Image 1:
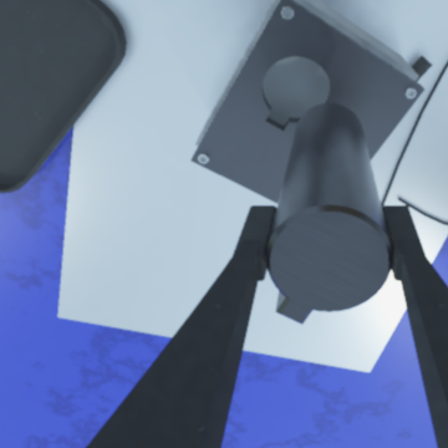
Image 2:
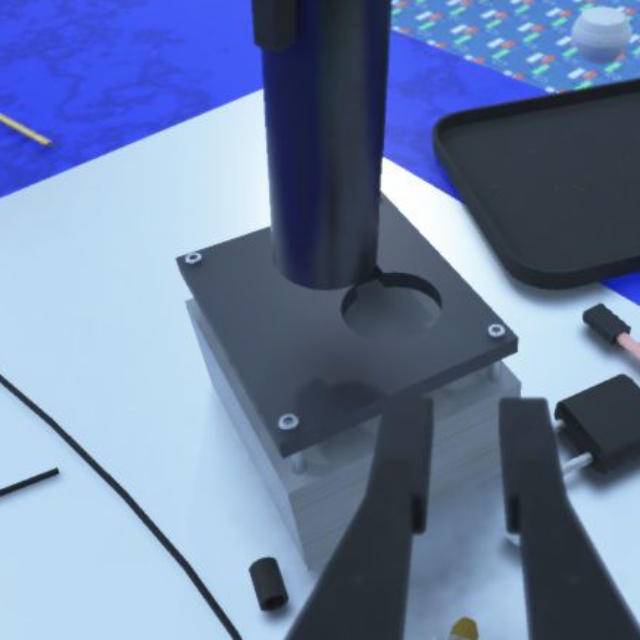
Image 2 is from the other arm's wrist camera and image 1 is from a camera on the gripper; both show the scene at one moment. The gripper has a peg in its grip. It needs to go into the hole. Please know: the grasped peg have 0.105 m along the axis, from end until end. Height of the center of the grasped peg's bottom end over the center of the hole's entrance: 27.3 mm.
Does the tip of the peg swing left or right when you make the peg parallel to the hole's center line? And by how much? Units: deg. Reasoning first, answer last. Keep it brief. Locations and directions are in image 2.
Tip at [325, 258]
50 mm back along its center line: [325, 117]
If it were straight, that would be at [303, 117]
The difference has a component of 22.1 px right
At about 3.69 px/mm, that's 22.1 / 3.69 = 6.0 mm
Its rear end leans asin(6.0 / 50) = 7° that way, so its tip points left
Answer: Right, 7°
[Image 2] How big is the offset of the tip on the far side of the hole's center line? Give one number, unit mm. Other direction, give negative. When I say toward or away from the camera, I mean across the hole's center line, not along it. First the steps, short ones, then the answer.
Image 2: tip at [325, 258], hole at [391, 305]
Image 1: tip at [329, 135], hole at [296, 90]
Let g be the gap along the axis, d the offset away from image 2's camera, and s the offset to the right in image 2
s ≈ -19.9 mm
In image 2 it looks 16.3 mm out along the axis: 0.74 g + 0.68 d + 0.03 s = 16.3
In image 1 it looks 15.8 mm across the axis (right is positive): -0.79 d - 0.61 s = 15.8
Solving: g = 27.1 mm, d = -4.6 mm
Answer: -4.6
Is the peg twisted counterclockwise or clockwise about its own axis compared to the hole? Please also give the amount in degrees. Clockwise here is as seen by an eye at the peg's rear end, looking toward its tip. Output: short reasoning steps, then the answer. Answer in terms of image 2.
Across its tip, its midline runs from [281, 271] to [367, 246]
Matched to the hole, that would run from [280, 270] to [367, 247]
So it's rolled about 2° counterclockwise
Answer: Counterclockwise, 2°
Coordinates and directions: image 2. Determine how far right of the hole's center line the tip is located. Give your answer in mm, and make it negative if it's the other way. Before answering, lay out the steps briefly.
Tip at [325, 258], hole at [391, 305]
Gap along the axis ≈ 27.3 mm
Pushed straight in, it lands at [335, 320]
Its miss has a component of 58.1 px left
Scale that way ≈ 2.91 px/mm
Offset = 58.1 / 2.91 = 20.0 mm
Answer: -20.0
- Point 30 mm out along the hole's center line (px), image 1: [296, 111]
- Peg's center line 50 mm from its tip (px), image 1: [329, 177]
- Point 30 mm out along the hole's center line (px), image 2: [385, 236]
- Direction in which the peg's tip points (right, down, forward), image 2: [-0.12, 0.72, 0.69]
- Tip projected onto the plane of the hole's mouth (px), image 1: [326, 115]
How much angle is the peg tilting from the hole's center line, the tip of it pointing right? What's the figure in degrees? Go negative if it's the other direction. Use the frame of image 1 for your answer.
3
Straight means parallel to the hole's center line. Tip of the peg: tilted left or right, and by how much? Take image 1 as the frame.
Right by 3°
